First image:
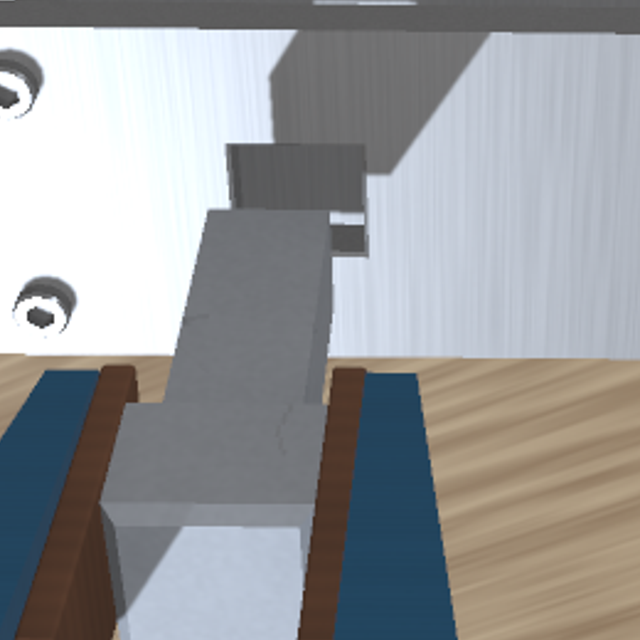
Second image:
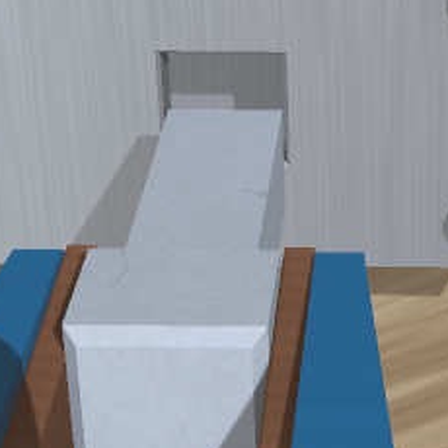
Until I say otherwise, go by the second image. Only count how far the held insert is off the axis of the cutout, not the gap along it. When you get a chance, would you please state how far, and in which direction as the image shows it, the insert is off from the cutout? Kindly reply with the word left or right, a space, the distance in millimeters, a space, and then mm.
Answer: right 1.4 mm
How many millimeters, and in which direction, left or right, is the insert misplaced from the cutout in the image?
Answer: 1.4 mm, right
